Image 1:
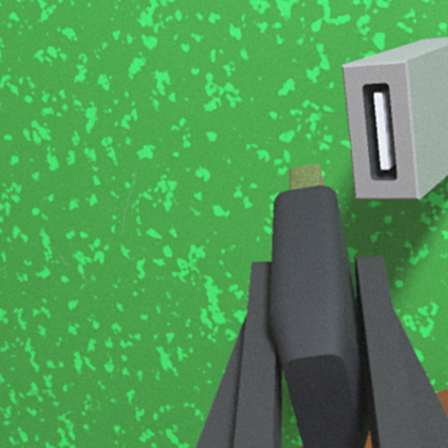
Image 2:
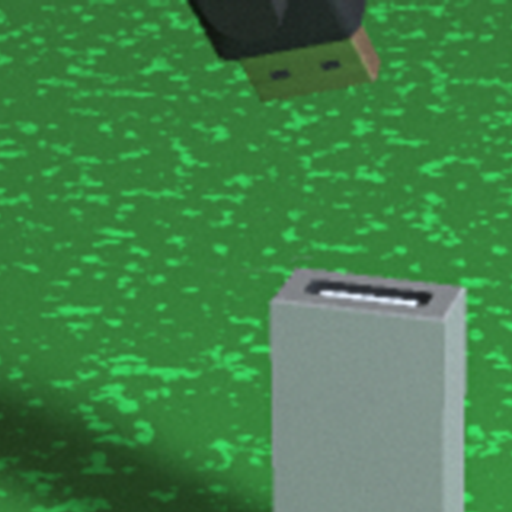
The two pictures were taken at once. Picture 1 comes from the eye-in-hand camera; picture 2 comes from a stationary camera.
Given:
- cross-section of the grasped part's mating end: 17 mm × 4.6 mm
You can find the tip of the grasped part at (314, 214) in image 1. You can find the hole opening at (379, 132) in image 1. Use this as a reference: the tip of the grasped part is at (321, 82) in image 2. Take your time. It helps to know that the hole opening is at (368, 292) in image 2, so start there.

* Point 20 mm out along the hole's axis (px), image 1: (336, 156)
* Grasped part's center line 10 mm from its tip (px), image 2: (291, 26)
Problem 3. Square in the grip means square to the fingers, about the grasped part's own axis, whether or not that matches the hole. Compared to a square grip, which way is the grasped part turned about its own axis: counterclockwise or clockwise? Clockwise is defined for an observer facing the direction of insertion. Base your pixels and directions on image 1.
Counterclockwise
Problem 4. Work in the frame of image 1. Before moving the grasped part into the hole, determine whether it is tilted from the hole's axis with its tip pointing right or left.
Left
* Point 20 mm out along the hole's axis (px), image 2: (368, 155)
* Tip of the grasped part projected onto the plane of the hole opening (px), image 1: (382, 168)
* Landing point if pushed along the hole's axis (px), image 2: (322, 286)
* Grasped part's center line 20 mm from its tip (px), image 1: (318, 299)
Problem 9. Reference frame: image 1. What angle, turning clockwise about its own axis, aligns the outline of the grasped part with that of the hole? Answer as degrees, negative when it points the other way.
1
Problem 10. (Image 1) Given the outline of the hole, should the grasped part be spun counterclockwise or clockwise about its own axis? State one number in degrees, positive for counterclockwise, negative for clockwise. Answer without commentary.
-1
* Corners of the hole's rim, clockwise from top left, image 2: (312, 278), (435, 292), (425, 306), (302, 292)
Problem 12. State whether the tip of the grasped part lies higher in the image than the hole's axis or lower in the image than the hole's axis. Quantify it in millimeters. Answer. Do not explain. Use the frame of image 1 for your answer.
6.6 mm lower
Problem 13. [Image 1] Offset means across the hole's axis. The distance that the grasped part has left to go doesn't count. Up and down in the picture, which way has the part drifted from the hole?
Down
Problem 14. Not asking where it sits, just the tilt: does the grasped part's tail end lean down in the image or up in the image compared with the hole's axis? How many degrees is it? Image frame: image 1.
14° down
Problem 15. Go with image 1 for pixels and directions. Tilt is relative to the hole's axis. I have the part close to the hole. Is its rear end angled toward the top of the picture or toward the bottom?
Bottom
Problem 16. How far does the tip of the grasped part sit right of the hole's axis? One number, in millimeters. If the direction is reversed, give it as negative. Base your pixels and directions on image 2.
-6.3
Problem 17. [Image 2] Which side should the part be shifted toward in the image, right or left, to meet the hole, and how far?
Right, 6.3 mm
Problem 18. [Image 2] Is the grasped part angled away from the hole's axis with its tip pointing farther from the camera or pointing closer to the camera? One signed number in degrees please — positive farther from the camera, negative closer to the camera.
18
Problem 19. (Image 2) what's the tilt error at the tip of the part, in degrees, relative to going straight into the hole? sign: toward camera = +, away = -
-18°
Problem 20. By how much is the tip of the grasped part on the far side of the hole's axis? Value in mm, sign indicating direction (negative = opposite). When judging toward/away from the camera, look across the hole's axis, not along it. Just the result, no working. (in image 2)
2.0
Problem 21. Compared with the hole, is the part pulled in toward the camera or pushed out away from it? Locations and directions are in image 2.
Pushed out
